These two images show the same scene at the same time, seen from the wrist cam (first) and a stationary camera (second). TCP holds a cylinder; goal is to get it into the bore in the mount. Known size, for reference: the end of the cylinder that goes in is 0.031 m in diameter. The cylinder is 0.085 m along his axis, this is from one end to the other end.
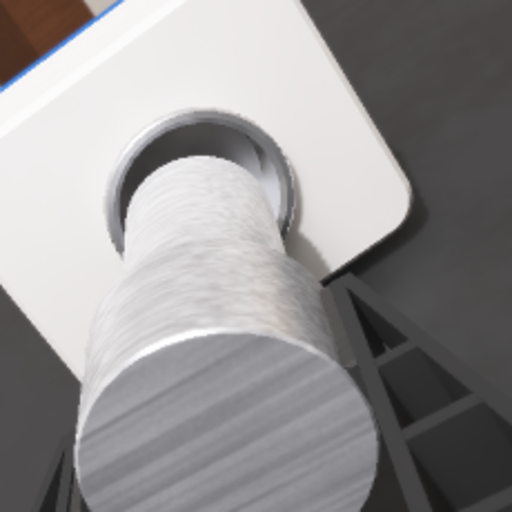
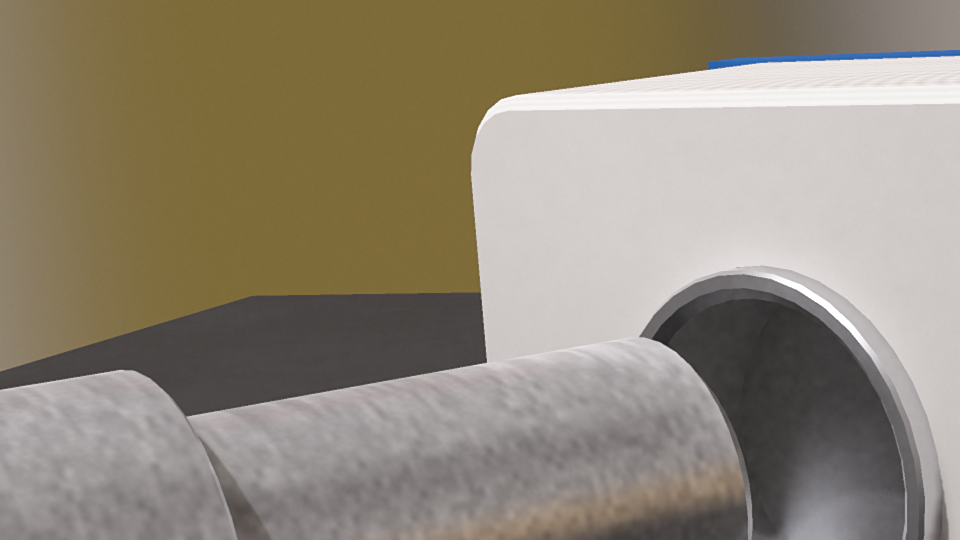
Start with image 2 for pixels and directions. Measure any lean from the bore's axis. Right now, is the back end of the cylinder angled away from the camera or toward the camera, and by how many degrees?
Away from the camera, 10 degrees
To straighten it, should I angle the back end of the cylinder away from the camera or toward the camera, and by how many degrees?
Toward the camera, 10 degrees
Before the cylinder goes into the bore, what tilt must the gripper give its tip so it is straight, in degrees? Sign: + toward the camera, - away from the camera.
-10°
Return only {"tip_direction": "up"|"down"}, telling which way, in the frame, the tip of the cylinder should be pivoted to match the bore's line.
{"tip_direction": "up"}
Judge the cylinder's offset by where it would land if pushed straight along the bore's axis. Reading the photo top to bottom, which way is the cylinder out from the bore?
Toward the top
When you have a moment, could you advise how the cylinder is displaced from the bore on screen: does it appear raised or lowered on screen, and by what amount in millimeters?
Raised, 1.4 mm
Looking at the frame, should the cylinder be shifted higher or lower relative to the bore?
Lower
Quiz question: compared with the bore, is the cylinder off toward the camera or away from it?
Away from it
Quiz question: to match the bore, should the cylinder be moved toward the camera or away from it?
Toward it
